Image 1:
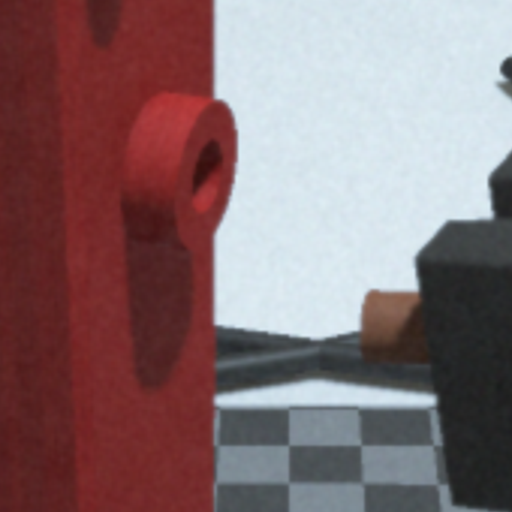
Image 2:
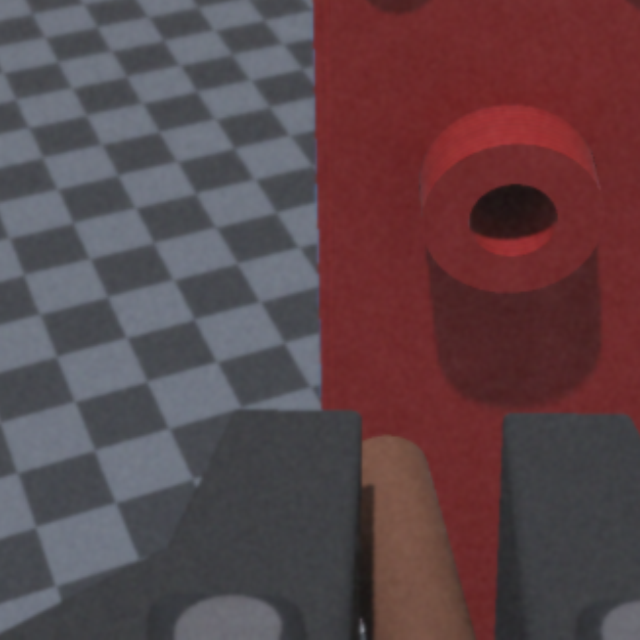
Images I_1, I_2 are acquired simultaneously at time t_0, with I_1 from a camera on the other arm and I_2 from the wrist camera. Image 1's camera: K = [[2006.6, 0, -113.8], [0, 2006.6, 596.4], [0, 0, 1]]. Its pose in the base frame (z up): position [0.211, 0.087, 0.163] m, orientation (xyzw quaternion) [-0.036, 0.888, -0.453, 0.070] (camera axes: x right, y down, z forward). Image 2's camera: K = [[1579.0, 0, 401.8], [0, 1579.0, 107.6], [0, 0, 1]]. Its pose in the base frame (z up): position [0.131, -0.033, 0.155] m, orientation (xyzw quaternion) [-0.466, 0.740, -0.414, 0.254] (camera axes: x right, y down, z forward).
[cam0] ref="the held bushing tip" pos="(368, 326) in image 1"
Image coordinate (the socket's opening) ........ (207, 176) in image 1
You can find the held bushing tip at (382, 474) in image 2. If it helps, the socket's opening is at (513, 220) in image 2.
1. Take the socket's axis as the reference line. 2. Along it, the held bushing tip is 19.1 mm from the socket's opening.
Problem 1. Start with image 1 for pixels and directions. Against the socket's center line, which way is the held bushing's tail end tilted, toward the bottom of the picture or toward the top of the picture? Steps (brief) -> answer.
Leading end at (368, 326)
10 mm back along its center line: (491, 328)
If it were straight, that would be at (486, 348)
The difference has a component of 20.8 px toward the top of the picture
At about 12.54 px/mm, that's 20.8 / 12.54 = 1.7 mm
Its tail end leans asin(1.7 / 10) = 10° that way, so its leading end points toward the bottom of the picture
=> Up

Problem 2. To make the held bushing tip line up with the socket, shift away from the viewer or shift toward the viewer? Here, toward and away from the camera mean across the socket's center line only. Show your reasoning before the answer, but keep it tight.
Image 1: leading end at (368, 326), socket at (207, 176)
Image 2: leading end at (382, 474), socket at (513, 220)
Let g be the gap along the axis, d the offset away from image 1's camera, and s the offset downward in image 1
s ≈ 10.2 mm
In image 1 it looks 15.4 mm out along the axis: 0.93 g + 0.38 d - 0.01 s = 15.4
In image 2 it looks -10.8 mm across the axis (right is positive): 0.79 d - 0.61 s = -10.8
Solving: g = 19.0 mm, d = -5.8 mm
=> Away

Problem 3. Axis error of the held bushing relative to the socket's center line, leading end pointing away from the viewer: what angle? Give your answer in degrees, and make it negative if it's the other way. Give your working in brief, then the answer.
If it were straight, the held bushing would be seen about 73° from end-on
It's seen about 76° from end-on
Its tail end leans 76 - 73 = 3° away from the viewer, so its leading end points toward the viewer
=> -3
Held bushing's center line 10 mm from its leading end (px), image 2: (406, 580)
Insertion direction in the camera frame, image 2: [-0.03, -0.53, 0.85]
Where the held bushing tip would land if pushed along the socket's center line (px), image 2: (378, 289)
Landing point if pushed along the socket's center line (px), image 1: (160, 287)
